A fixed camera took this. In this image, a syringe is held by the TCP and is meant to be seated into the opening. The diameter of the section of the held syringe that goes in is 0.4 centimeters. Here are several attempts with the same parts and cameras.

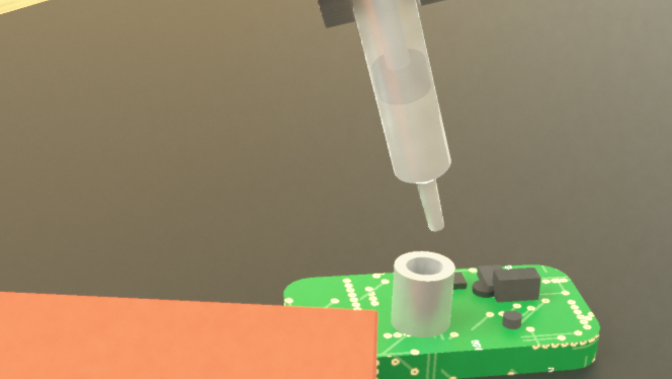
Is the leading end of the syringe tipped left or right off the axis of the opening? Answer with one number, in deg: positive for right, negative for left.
14

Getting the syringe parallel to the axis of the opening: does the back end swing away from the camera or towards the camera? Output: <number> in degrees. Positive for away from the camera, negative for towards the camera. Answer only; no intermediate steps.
11

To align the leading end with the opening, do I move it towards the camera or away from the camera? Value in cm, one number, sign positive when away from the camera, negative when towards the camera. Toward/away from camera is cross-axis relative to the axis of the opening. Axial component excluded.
-0.05

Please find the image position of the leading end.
[436, 226]

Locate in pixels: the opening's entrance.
[424, 265]

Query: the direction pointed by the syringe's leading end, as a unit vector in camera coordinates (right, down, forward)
[0.18, 0.77, 0.61]

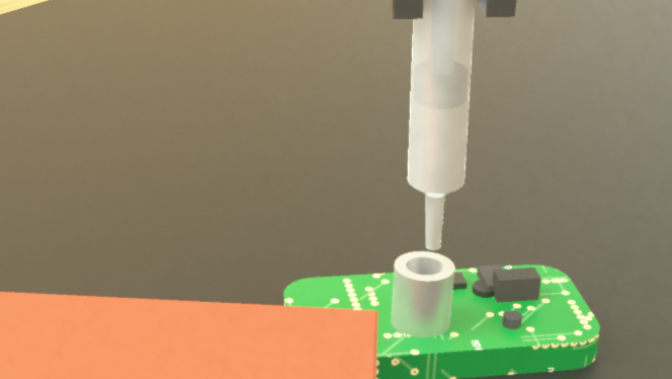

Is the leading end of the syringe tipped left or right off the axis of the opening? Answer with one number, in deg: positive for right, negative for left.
2

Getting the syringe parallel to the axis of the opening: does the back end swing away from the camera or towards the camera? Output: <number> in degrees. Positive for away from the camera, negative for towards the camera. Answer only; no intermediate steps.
2

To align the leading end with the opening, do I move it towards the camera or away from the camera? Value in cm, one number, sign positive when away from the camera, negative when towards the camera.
-0.06

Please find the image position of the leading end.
[432, 246]

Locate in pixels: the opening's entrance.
[424, 265]

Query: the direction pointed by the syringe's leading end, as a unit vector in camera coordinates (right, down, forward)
[-0.05, 0.86, 0.50]

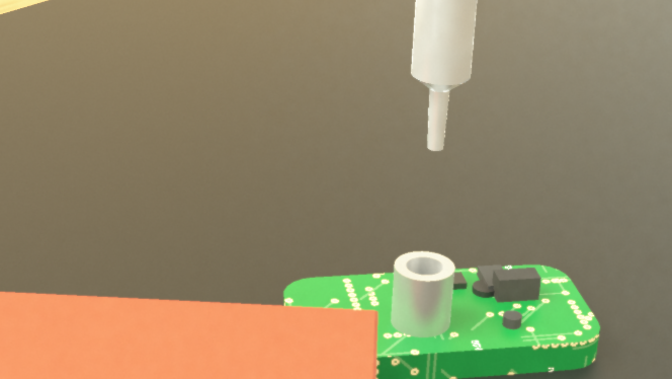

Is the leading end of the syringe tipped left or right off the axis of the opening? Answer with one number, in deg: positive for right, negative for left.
0

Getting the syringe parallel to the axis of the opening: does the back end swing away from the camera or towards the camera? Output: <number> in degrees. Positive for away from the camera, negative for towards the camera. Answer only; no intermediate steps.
0

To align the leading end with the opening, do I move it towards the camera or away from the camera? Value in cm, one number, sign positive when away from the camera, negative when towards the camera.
0.15

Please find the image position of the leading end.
[435, 147]

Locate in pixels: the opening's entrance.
[424, 265]

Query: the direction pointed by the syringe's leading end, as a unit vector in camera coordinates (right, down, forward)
[-0.07, 0.88, 0.46]

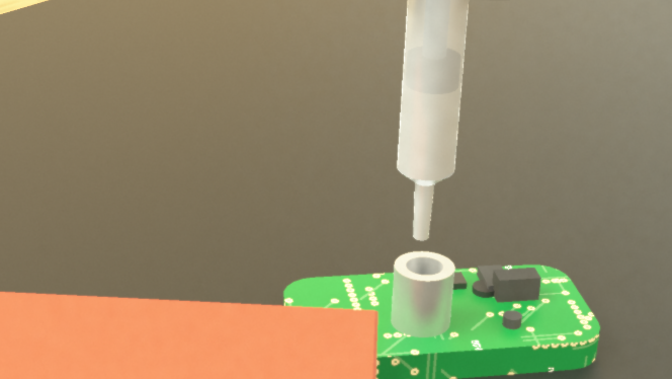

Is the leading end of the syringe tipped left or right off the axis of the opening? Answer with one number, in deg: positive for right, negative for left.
0

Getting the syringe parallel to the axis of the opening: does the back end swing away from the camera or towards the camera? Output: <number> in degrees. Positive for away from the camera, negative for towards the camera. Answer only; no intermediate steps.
0

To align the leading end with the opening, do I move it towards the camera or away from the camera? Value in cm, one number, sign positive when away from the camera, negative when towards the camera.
0.12

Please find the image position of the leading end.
[420, 236]

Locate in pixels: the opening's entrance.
[424, 265]

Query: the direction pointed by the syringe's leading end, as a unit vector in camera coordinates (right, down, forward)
[-0.07, 0.88, 0.46]

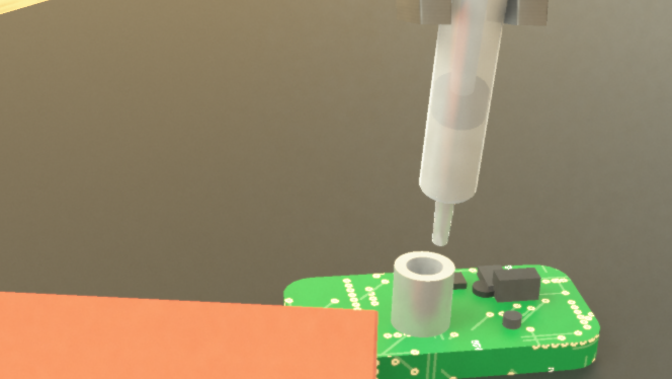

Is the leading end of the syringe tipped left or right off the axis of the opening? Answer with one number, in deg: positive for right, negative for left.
-3

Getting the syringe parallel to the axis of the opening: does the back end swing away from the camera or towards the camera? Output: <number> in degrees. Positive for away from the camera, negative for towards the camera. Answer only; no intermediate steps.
15

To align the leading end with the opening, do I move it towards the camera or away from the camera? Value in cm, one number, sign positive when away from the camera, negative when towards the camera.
-0.09

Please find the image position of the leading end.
[439, 240]

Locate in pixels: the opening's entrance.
[424, 265]

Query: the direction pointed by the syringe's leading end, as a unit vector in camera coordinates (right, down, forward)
[-0.11, 0.73, 0.68]

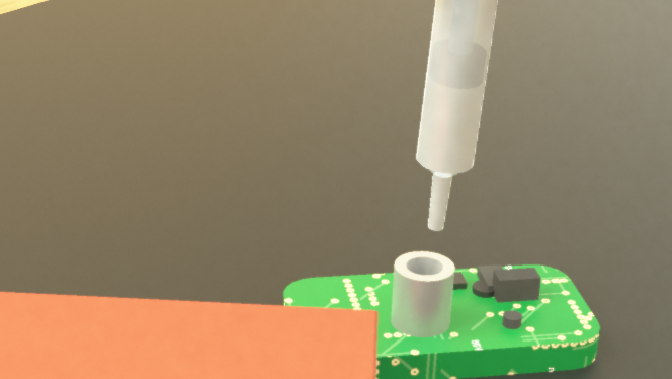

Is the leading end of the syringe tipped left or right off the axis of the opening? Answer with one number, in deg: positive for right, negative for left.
-3

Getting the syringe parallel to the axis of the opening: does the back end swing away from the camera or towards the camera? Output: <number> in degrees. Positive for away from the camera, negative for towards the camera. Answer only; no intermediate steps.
3

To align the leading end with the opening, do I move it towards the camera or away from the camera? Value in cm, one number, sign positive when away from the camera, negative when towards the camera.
-0.02

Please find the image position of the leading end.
[435, 226]

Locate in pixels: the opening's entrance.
[424, 265]

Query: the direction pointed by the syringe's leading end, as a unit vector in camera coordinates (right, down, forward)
[-0.12, 0.86, 0.50]

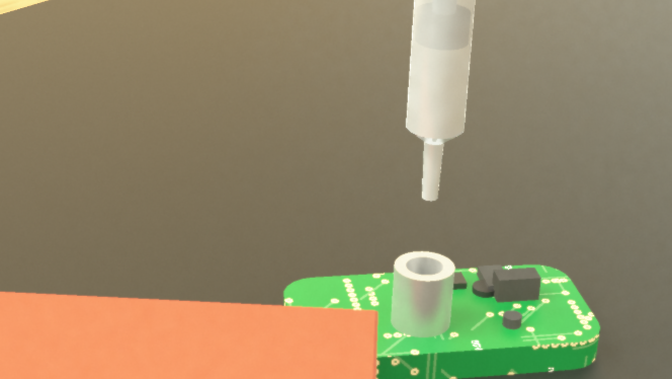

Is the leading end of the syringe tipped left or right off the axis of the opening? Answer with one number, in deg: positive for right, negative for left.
0

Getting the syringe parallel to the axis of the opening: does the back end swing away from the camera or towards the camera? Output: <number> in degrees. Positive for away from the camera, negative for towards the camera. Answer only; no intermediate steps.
0

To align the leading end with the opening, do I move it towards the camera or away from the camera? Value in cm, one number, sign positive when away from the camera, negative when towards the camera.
0.00

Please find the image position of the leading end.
[429, 197]

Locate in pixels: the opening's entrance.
[424, 265]

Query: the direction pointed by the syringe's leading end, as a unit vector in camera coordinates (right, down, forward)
[-0.07, 0.88, 0.46]

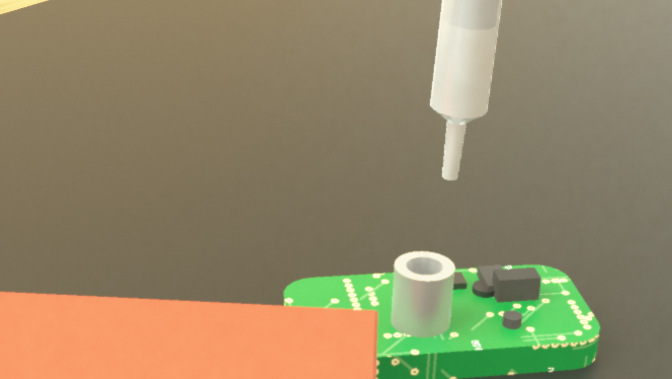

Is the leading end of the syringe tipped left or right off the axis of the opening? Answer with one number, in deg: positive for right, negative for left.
-2

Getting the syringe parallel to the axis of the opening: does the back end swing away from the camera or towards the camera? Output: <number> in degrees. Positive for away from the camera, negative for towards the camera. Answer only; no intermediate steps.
-1

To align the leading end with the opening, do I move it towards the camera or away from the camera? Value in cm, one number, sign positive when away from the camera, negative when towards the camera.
-0.60

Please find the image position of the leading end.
[449, 177]

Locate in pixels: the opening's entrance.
[424, 265]

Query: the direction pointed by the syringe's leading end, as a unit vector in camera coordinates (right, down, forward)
[-0.11, 0.89, 0.44]
